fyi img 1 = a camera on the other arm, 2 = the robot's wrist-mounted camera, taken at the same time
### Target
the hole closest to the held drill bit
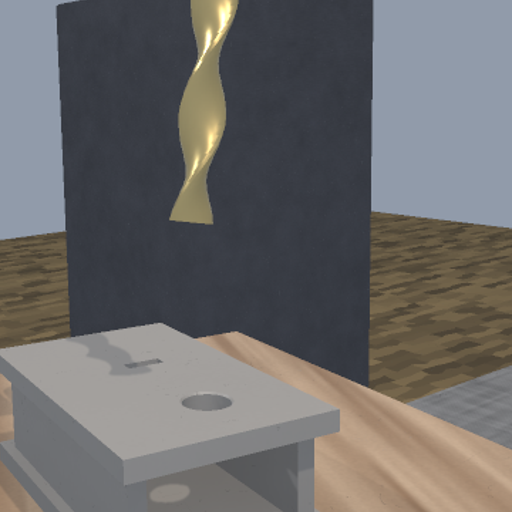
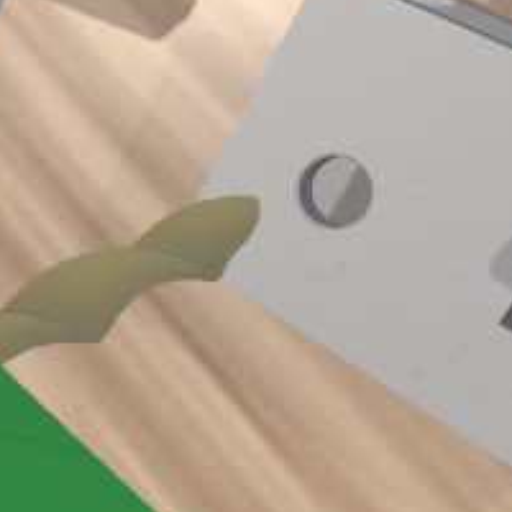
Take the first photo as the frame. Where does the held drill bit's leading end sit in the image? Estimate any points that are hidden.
(191, 222)
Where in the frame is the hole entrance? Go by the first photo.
(206, 400)
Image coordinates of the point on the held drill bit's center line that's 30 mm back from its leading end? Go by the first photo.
(211, 26)
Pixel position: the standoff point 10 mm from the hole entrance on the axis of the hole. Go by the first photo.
(205, 338)
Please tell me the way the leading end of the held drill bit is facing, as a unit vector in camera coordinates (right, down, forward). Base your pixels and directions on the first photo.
[-0.10, 0.99, 0.03]
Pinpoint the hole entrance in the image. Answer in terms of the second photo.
(333, 192)
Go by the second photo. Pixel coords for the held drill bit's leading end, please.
(235, 226)
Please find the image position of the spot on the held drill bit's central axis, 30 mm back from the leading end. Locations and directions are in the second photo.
(41, 320)
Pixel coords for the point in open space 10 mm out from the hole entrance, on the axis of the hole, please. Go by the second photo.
(290, 198)
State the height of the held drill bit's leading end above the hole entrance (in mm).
27.6 mm
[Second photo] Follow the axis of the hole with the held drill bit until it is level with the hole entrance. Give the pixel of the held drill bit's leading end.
(362, 206)
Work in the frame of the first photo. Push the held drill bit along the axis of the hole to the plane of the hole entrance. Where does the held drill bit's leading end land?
(194, 394)
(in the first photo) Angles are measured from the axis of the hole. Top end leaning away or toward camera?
away
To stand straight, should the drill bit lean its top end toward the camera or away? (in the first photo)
toward
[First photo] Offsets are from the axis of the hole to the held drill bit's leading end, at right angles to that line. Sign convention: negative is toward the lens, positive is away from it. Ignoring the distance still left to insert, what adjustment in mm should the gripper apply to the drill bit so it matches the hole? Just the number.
-2.9
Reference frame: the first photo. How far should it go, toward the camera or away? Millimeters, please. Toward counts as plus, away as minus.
+2.9 mm
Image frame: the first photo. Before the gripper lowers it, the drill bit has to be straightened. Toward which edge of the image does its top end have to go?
Left
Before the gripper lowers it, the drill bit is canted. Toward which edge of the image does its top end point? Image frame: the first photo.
Right
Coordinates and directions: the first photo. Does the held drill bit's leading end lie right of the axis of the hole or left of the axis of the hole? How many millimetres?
Left, 1.8 mm
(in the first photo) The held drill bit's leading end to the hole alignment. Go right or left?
Right
